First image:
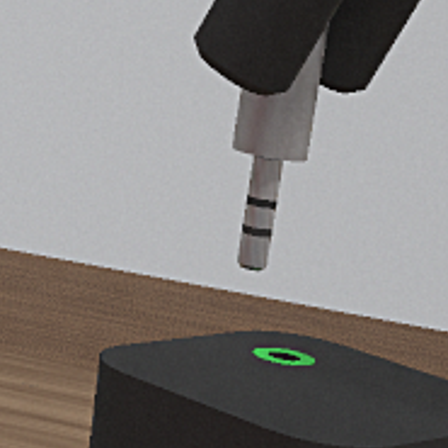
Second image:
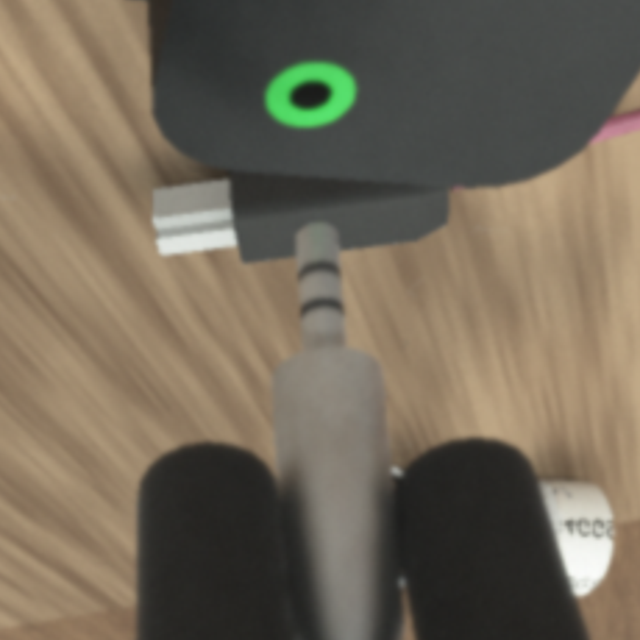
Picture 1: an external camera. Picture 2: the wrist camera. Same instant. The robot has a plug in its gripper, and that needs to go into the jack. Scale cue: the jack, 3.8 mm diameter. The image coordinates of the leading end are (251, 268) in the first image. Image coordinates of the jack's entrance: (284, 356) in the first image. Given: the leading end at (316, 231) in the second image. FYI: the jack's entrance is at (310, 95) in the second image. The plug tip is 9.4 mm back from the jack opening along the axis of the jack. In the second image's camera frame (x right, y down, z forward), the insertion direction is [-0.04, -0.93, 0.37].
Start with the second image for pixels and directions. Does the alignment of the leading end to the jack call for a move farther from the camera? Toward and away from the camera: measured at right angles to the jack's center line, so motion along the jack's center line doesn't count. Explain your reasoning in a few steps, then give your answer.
The second image: leading end at (316, 231), jack at (310, 95)
The first image: leading end at (251, 268), jack at (284, 356)
Let g be the gap along the axis, d the offset away from the second image's camera, and s the offset to the right in the second image
s ≈ -0.6 mm
In the second image it looks 10.7 mm out along the axis: 0.76 g + 0.66 d = 10.7
In the first image it looks -5.0 mm across the axis (right is positive): -0.95 d - 0.31 s = -5.0
Solving: g = 9.3 mm, d = 5.5 mm
Answer: No

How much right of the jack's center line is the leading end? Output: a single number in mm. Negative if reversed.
-0.6

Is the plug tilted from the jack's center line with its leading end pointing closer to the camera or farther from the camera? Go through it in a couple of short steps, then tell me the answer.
If it were straight, the plug would be seen about 54° from end-on
It's seen about 53° from end-on
Its tail end leans 54 - 53 = 1° closer to the camera, so its leading end points farther from the camera
Answer: Farther

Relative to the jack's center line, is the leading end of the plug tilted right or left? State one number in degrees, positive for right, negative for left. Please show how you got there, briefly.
Leading end at (316, 231)
30 mm back along its center line: (340, 562)
If it were straight, that would be at (349, 566)
The difference has a component of 9.1 px left
At about 13.53 px/mm, that's 9.1 / 13.53 = 0.7 mm
Its tail end leans asin(0.7 / 30) = 1° that way, so its leading end points right
Answer: 1

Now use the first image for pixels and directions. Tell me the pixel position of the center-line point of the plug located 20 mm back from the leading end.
(277, 103)

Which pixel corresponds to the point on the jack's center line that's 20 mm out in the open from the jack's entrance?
(305, 190)

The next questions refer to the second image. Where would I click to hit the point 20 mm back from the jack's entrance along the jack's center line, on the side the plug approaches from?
(331, 303)

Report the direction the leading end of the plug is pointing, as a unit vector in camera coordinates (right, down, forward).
[-0.02, -0.92, 0.39]

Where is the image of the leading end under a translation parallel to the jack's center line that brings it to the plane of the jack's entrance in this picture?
(307, 140)

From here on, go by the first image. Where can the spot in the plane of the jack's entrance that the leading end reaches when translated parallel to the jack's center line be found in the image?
(241, 344)

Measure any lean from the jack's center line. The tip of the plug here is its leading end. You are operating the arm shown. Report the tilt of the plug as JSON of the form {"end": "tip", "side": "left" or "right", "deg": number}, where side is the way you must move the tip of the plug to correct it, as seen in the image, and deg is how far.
{"end": "tip", "side": "right", "deg": 2}

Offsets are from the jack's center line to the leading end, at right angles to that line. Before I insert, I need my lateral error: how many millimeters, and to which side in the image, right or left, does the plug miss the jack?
5.0 mm, left

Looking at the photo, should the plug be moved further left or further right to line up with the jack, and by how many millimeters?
Further right, 5.0 mm
